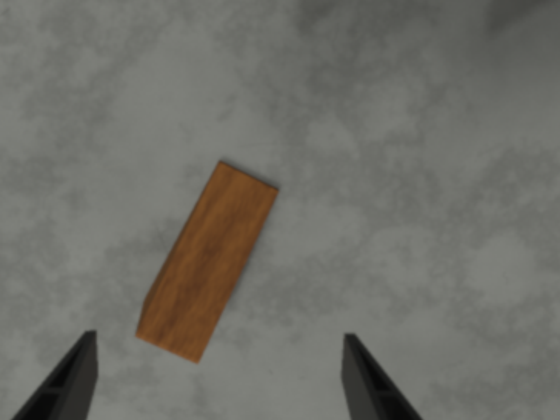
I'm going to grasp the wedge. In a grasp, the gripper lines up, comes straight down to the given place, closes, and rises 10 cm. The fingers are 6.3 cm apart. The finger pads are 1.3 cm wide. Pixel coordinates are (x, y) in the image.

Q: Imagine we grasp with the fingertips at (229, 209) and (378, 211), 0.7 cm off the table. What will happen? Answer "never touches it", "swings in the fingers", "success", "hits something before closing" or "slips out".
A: hits something before closing
